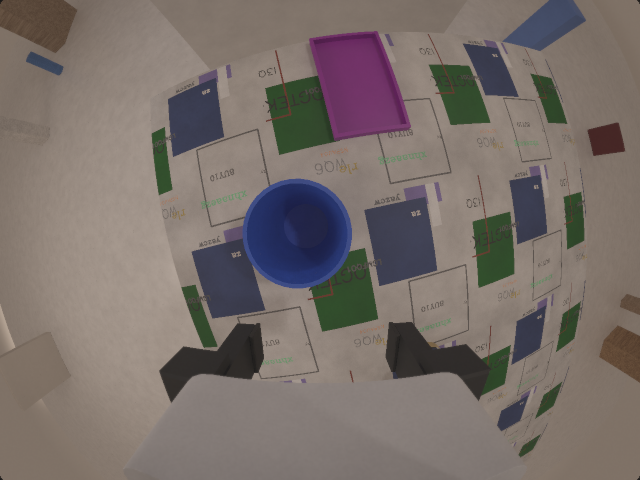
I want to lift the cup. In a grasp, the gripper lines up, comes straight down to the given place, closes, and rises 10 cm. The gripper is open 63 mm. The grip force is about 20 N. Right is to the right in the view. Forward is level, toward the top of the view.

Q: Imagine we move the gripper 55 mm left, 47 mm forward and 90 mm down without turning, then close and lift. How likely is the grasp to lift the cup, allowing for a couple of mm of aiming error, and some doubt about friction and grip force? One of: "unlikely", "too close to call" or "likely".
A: likely

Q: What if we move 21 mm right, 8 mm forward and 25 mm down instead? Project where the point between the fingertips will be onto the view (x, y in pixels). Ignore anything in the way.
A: (360, 309)

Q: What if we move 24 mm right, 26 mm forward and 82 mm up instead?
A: (456, 427)
